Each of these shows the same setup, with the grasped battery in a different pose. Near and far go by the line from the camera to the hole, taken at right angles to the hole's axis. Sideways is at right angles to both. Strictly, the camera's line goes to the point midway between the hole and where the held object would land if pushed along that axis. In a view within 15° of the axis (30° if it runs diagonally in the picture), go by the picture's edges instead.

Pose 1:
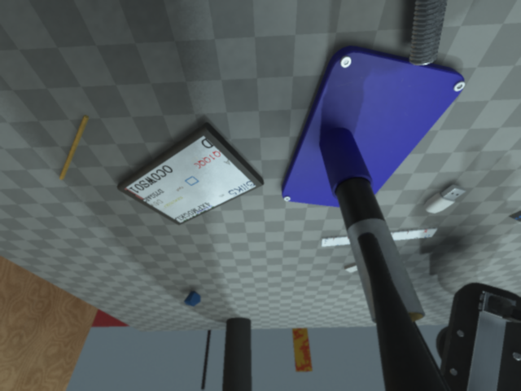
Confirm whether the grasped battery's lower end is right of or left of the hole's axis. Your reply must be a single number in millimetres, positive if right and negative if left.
0

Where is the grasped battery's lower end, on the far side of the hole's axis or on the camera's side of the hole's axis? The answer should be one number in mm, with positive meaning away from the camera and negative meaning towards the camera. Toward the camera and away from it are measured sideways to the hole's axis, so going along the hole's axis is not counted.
0
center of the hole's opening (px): (352, 188)
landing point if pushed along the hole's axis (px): (352, 188)

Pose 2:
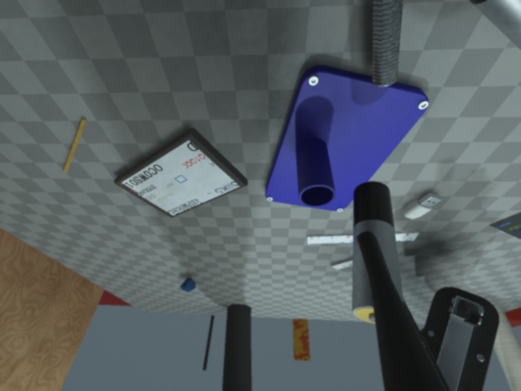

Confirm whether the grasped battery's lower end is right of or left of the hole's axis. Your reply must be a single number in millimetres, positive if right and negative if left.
+29

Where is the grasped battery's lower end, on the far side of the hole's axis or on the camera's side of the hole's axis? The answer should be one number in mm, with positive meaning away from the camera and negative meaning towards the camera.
0
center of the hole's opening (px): (317, 196)
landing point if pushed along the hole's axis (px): (369, 186)

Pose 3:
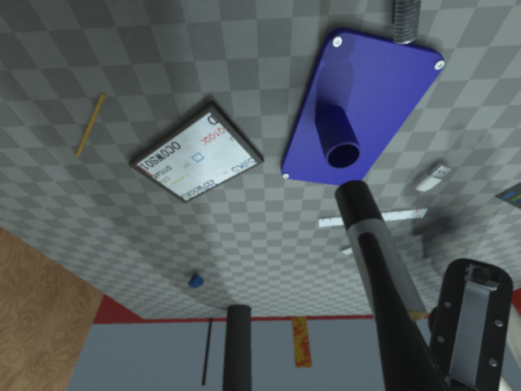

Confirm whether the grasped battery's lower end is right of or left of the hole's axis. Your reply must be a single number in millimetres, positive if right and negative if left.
-2

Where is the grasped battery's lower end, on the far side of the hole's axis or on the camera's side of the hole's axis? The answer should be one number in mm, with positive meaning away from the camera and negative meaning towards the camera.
+2
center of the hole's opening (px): (343, 156)
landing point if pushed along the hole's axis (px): (340, 160)

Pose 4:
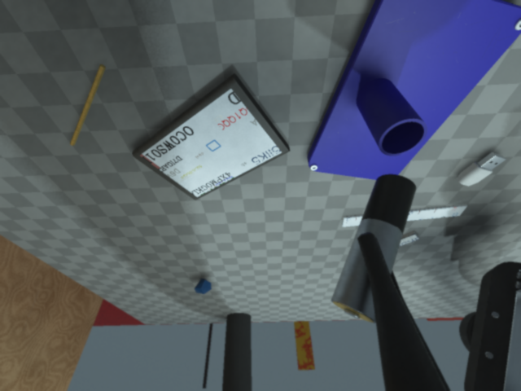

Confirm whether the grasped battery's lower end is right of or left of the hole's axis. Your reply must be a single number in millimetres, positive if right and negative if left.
-13

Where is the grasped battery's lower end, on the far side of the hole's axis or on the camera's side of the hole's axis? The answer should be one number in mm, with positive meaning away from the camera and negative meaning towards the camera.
+11
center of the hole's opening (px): (402, 138)
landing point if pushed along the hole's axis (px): (384, 163)

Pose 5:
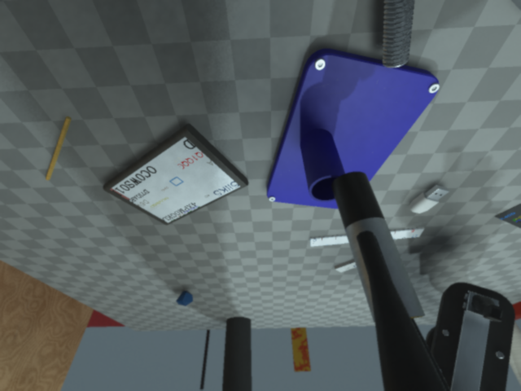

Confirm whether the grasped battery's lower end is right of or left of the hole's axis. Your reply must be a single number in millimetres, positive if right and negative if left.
+11

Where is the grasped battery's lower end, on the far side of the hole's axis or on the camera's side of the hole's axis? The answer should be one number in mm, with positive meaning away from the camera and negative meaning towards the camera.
-4
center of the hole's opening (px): (328, 189)
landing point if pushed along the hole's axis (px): (347, 178)

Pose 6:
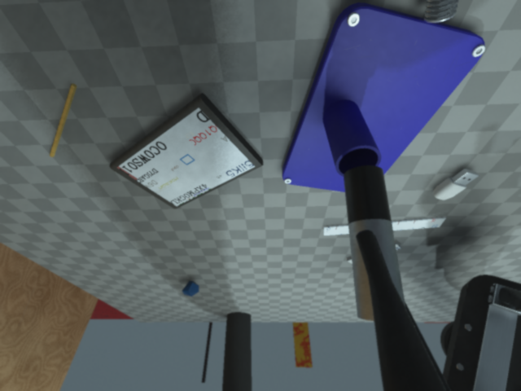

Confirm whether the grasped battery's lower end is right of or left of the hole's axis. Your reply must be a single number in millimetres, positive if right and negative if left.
0

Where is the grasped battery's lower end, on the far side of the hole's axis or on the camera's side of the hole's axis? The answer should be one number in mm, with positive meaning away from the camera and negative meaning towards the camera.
+3
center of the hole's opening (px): (357, 163)
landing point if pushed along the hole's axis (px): (359, 166)

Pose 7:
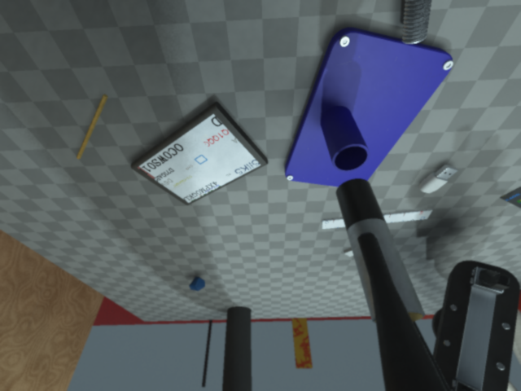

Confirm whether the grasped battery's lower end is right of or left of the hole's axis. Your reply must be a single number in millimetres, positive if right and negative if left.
-5

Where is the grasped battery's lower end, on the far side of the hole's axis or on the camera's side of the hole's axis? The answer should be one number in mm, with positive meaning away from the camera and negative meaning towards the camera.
0
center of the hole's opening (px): (350, 158)
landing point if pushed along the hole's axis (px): (342, 161)

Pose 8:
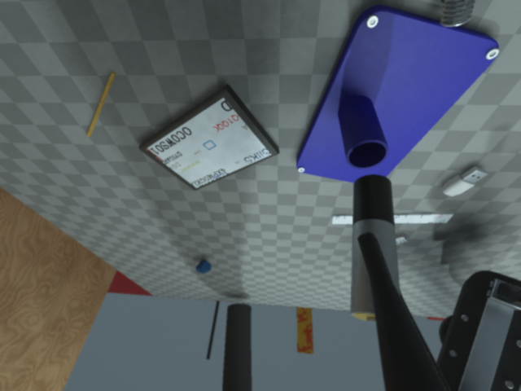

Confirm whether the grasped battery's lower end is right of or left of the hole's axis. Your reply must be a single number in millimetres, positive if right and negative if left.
-1

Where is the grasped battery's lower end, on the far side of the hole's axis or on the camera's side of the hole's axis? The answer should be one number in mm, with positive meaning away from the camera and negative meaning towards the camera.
+6
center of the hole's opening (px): (367, 155)
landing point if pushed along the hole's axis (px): (366, 163)
